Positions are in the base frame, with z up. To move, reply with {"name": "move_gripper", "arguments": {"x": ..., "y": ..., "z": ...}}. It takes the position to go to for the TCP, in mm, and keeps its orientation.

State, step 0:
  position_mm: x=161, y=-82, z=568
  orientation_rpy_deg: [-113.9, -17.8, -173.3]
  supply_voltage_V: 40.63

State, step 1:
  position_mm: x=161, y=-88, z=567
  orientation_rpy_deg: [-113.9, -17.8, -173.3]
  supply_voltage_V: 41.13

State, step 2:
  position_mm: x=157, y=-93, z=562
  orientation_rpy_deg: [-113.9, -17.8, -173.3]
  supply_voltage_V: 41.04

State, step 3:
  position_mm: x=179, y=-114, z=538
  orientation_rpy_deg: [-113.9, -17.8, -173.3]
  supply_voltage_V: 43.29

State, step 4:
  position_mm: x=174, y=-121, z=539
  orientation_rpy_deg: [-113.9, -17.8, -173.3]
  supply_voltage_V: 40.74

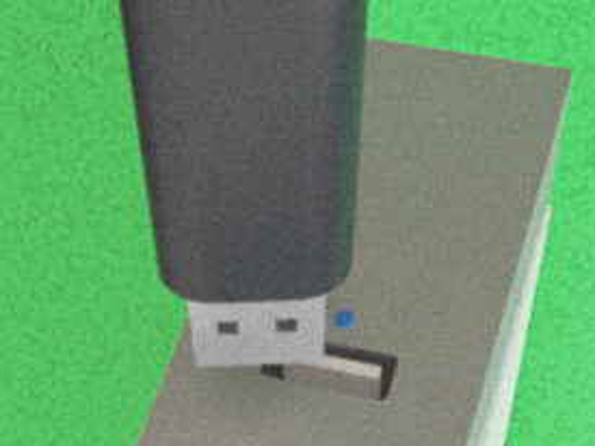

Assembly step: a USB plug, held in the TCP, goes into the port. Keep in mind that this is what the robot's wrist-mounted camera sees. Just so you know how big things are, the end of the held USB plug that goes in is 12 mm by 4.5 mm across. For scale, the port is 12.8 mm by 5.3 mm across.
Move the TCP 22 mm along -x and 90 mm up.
{"name": "move_gripper", "arguments": {"x": 152, "y": -121, "z": 629}}
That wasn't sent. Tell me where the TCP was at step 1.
x=161, y=-88, z=567
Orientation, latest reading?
[-113.9, -17.8, -173.3]
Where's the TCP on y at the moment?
-121
